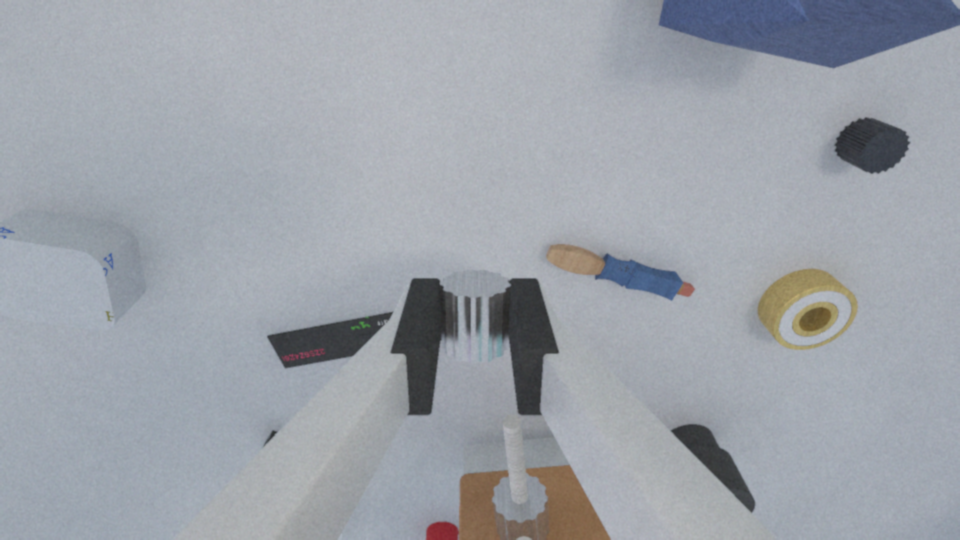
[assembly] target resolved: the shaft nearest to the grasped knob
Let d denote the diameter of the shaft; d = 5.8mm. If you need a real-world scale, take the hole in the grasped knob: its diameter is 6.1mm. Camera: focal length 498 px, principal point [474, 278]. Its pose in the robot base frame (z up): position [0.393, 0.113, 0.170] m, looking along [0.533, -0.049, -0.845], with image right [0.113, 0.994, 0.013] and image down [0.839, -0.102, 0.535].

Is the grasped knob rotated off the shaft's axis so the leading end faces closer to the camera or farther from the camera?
closer
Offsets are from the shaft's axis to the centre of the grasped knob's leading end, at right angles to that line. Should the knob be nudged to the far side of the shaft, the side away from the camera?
No
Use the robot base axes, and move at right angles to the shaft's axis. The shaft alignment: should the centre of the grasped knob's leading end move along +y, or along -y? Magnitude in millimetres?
8.4 mm +y
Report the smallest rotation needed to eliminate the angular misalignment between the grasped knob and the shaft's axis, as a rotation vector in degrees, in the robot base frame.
[0, 9, 7]
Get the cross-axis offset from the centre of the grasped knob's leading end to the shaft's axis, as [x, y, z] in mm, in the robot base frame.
[0.0, 8.4, 5.8]
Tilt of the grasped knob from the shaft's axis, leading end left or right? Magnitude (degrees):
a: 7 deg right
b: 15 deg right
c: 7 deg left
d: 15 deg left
c
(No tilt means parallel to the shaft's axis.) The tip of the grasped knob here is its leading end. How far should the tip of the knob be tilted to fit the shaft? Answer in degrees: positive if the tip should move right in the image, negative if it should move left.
+7°
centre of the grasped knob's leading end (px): [475, 344]
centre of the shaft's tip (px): [511, 421]
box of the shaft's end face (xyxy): [502, 414, 520, 429]
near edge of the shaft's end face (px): [512, 428]
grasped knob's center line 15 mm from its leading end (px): [475, 299]
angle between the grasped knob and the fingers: 90 deg
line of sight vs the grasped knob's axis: 59 deg
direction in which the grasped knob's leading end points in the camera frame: [0.00, 0.92, 0.40]
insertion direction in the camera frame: [0.11, 0.84, 0.53]
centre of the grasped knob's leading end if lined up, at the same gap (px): [504, 355]
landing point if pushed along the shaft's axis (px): [484, 410]
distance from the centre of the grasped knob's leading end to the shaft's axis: 10.2 mm
